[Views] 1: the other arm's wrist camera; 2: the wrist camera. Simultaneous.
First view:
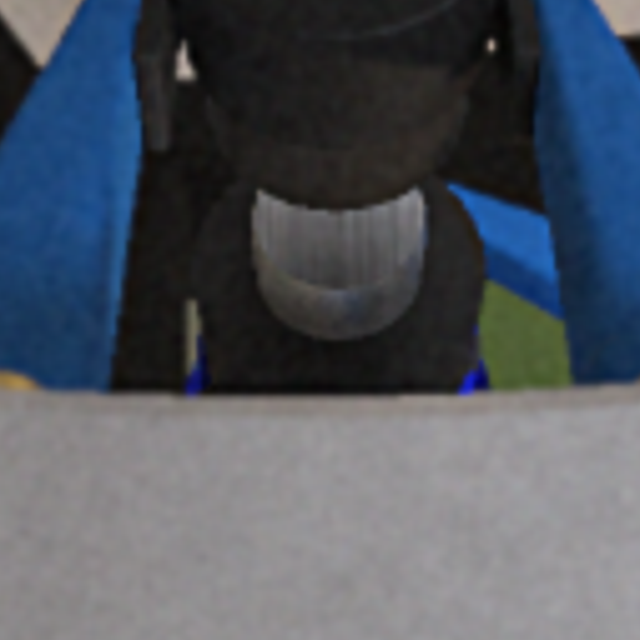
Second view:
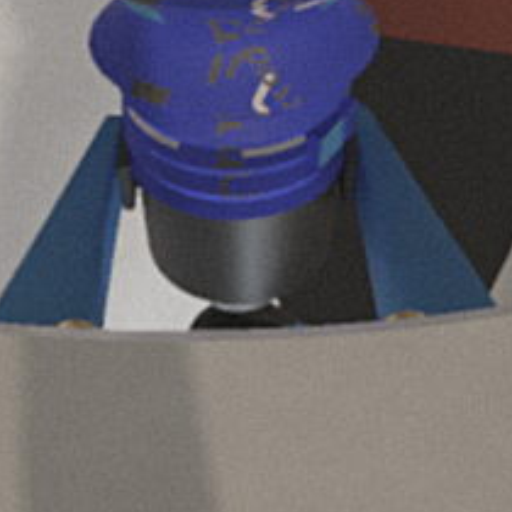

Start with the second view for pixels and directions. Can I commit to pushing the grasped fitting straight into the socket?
Yes. It's lined up and straight, so slide it straight in.
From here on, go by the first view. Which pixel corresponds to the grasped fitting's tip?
(338, 216)
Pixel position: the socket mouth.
(337, 103)
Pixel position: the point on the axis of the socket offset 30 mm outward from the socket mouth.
(338, 239)
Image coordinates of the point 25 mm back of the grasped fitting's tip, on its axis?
(338, 306)
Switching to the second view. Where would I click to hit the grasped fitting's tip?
(240, 275)
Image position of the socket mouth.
(241, 337)
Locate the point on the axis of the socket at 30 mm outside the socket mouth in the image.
(239, 255)
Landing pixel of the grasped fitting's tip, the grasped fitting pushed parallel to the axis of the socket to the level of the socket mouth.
(242, 337)
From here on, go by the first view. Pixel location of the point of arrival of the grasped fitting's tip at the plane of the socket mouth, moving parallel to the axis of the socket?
(337, 104)
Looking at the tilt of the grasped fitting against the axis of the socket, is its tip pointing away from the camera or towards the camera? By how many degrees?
0°
